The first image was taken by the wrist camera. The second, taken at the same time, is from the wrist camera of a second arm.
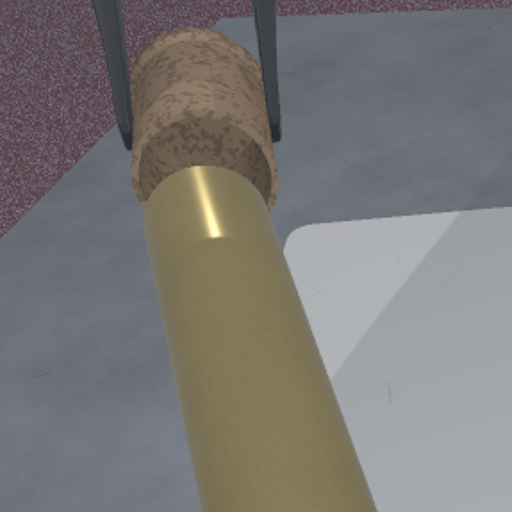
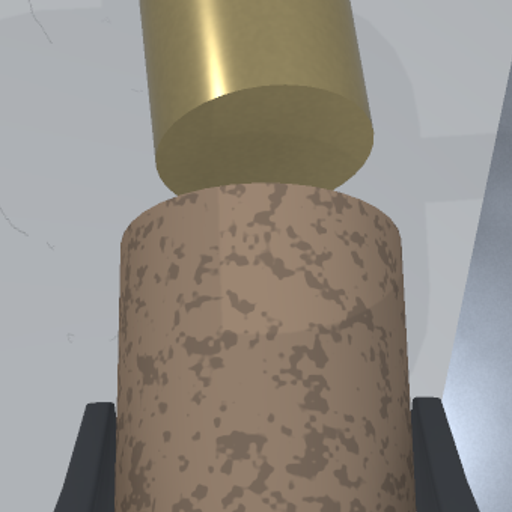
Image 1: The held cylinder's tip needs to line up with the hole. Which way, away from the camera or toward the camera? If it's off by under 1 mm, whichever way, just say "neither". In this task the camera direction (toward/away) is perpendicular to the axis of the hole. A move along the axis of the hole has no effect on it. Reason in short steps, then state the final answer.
Image 1: tip at (207, 223), hole at (206, 180)
Image 2: tip at (265, 155), hole at (260, 252)
Let g be the gap along the axis, d the offset away from image 1's camera, and s the offset to the right in image 1
s ≈ -0.4 mm
In image 1 it looks 7.9 mm out along the axis: 0.44 g + 0.9 d = 7.9
In image 2 it looks 10.5 mm out along the axis: 0.91 g - 0.42 d - 0.03 s = 10.5
Solving: g = 12.7 mm, d = 2.6 mm
Answer: toward
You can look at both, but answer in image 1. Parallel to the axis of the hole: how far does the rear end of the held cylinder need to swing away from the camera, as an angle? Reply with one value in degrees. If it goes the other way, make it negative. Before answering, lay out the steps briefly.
Tip at (207, 223)
50 mm back along its center line: (252, 382)
If it were straight, that would be at (217, 374)
The difference has a component of 9.8 px away from the camera
At about 4.96 px/mm, that's 9.8 / 4.96 = 2.0 mm
Its rear end leans asin(2.0 / 50) = 2° that way, so its tip points toward the camera
Answer: -2
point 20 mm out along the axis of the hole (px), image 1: (210, 229)
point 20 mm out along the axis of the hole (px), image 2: (258, 84)
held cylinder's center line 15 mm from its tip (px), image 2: (249, 42)
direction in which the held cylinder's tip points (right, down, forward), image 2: [0.12, 0.95, -0.30]
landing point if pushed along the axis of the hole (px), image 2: (267, 262)
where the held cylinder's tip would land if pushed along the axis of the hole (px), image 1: (205, 192)
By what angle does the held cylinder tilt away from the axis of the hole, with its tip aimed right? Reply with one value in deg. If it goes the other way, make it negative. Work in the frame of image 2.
6
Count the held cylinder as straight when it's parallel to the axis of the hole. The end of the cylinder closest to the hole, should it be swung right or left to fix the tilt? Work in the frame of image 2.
It should be swung left.
